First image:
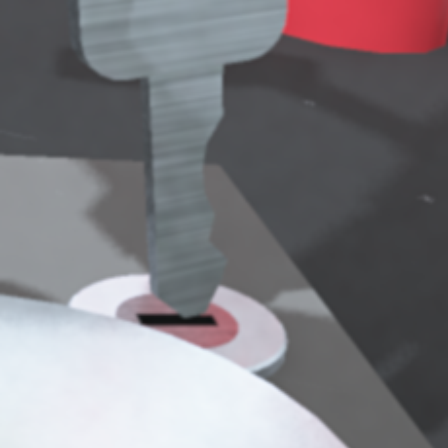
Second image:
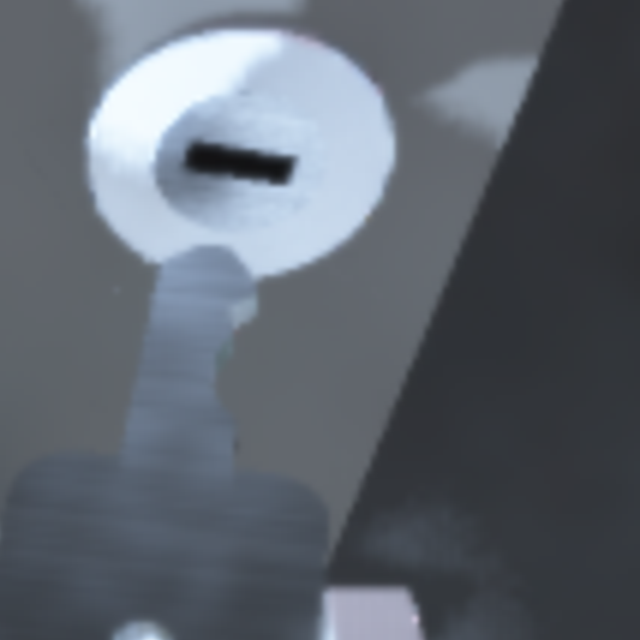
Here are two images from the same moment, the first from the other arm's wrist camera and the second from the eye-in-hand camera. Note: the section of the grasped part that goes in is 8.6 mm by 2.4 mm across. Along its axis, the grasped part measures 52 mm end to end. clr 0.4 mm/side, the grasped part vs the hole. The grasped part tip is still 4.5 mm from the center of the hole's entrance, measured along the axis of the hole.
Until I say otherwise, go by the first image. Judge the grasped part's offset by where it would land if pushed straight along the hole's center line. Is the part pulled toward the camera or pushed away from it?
pulled
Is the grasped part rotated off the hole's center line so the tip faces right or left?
right
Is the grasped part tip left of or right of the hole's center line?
right
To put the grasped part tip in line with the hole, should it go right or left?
left
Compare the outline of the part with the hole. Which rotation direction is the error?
Counterclockwise
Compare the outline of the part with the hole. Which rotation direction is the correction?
Clockwise
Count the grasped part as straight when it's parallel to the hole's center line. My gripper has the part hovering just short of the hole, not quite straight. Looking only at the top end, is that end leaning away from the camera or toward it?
Toward the camera.
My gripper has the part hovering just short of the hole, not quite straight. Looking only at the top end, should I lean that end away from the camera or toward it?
Away from the camera.
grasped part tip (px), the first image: (190, 311)
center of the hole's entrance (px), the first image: (177, 320)
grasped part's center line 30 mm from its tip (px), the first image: (181, 50)
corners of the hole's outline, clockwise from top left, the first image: (135, 313), (212, 314), (219, 327), (141, 326)
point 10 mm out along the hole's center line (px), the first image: (188, 241)
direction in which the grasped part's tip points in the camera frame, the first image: [0.03, 0.95, 0.30]
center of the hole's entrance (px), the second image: (239, 163)
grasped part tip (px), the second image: (214, 257)
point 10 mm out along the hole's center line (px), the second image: (247, 237)
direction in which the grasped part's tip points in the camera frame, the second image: [0.16, -0.64, 0.75]
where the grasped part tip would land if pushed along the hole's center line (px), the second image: (212, 224)
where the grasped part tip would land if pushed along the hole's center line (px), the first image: (185, 347)
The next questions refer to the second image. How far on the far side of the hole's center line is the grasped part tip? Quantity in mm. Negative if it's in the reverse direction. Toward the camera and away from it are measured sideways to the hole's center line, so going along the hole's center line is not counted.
+6
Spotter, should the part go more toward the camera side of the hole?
Yes
